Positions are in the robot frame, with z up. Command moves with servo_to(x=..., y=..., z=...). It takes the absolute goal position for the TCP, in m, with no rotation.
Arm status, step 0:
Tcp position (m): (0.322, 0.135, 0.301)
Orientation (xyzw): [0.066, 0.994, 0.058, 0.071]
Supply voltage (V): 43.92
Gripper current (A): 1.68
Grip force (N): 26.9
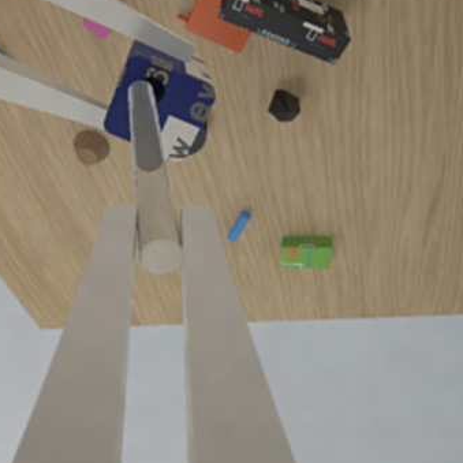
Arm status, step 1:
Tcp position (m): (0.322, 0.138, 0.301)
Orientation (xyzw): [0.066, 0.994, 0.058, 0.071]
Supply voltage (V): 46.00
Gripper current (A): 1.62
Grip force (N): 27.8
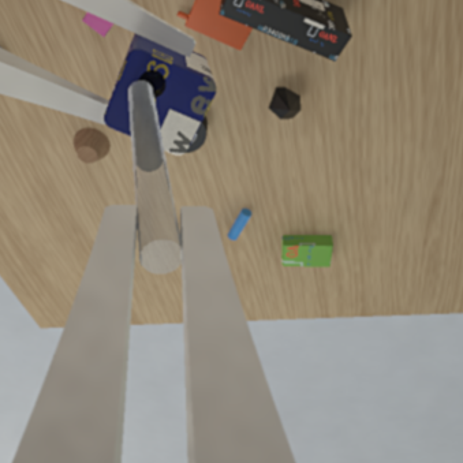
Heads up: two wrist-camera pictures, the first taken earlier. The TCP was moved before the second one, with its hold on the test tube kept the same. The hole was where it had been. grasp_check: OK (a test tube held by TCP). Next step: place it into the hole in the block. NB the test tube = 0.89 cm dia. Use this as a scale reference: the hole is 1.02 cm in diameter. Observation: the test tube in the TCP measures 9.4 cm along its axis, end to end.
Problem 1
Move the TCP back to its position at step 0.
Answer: servo_to(x=0.322, y=0.135, z=0.301)
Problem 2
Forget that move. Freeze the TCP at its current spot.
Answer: servo_to(x=0.322, y=0.138, z=0.301)
